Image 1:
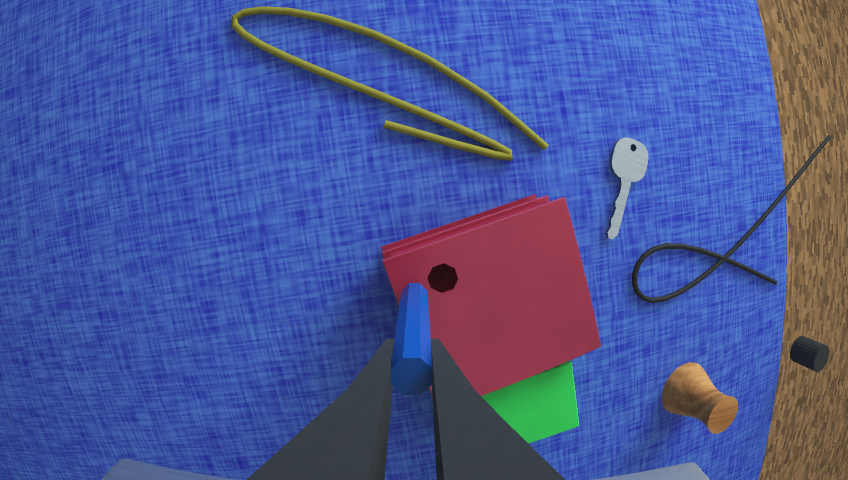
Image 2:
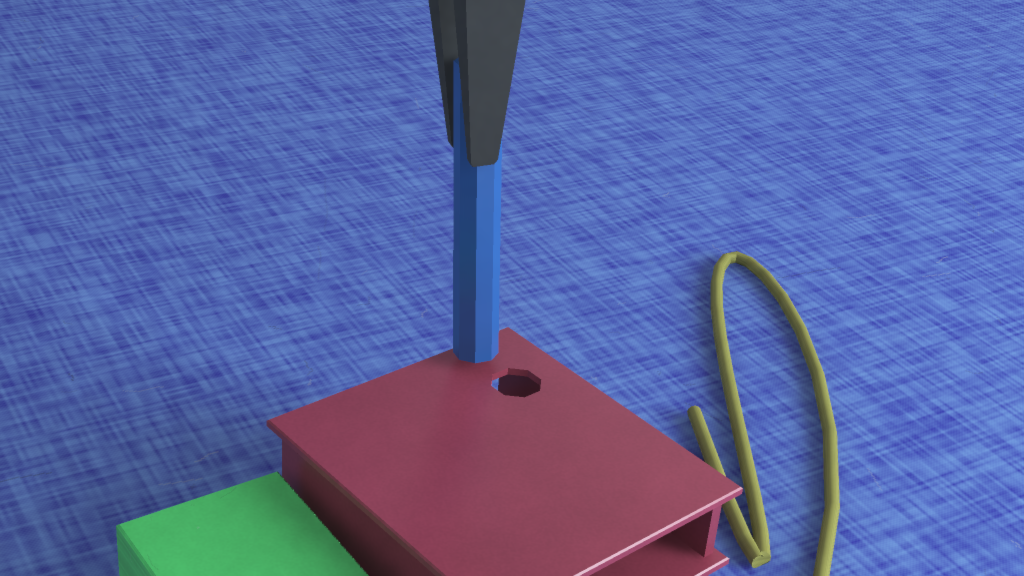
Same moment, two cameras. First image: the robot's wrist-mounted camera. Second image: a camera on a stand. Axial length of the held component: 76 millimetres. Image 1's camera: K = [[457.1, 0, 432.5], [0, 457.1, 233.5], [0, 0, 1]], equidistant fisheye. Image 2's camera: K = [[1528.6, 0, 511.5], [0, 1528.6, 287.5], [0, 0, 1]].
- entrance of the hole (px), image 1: [442, 278]
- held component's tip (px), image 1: [414, 295]
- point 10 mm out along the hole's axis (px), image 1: [446, 283]
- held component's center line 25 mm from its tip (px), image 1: [413, 314]
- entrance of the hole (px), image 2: [516, 382]
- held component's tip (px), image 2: [475, 352]
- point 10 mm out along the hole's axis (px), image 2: [519, 348]
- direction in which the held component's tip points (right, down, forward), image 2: [-0.02, 0.90, 0.44]
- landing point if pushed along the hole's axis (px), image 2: [475, 360]
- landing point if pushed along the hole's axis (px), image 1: [414, 294]

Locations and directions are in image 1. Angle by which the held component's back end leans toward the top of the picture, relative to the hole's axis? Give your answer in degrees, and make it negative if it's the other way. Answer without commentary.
-1

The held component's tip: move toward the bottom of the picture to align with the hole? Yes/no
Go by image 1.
no

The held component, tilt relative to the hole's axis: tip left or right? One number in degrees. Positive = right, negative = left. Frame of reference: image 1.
5

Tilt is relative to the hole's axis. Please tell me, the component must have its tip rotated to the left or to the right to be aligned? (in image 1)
To the left.

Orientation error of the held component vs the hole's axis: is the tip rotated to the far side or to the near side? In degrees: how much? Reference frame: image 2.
4° to the near side

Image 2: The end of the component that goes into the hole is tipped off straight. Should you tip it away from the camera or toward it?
away

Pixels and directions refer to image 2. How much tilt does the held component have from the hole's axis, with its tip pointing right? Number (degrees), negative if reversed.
3

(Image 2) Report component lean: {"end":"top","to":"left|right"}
{"end":"top","to":"left"}
